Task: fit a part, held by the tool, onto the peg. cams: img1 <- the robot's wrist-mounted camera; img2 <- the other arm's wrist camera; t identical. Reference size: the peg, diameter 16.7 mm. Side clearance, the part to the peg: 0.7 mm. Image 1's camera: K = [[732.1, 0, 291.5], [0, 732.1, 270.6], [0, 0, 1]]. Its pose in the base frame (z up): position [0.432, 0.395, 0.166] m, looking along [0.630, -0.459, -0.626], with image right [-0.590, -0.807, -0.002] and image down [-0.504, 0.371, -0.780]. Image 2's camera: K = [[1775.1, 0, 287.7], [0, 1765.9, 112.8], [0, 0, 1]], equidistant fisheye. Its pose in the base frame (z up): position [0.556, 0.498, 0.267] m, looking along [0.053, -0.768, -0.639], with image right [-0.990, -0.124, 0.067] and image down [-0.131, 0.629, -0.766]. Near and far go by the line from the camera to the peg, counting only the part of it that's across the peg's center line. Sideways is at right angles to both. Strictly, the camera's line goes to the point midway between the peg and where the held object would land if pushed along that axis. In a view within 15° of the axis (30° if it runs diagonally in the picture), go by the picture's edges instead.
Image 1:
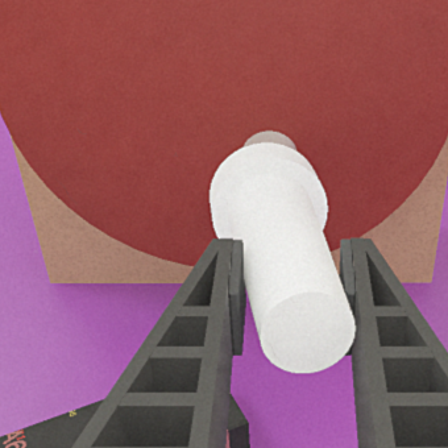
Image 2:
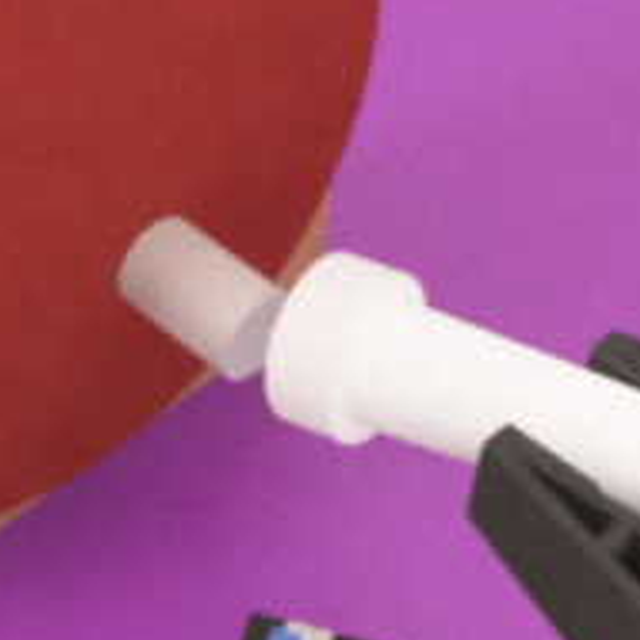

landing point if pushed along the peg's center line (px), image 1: [266, 171]
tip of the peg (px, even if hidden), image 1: [267, 201]
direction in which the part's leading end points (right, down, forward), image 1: [-0.15, -0.46, 0.87]
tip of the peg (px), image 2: [258, 337]
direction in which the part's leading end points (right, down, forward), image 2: [-0.82, -0.26, 0.51]
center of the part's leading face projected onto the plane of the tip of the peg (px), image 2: [261, 296]
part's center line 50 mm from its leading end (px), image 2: [604, 444]
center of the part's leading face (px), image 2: [316, 336]
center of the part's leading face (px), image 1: [264, 195]
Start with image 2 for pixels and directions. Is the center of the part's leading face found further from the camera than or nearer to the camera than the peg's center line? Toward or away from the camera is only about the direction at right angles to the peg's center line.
nearer
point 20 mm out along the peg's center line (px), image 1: [265, 245]
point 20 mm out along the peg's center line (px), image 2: [350, 404]
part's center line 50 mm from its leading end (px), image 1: [295, 292]
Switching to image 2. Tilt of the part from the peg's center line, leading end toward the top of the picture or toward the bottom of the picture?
down
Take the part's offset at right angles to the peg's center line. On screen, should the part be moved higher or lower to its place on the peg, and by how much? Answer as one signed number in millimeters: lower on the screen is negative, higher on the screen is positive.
-5.5 mm
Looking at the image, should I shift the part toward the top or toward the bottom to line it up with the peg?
Shift it toward the bottom of the image.
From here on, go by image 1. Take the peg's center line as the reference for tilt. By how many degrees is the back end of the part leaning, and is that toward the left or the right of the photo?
7.8°, toward the right.
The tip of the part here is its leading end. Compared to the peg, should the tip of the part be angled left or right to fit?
Right.
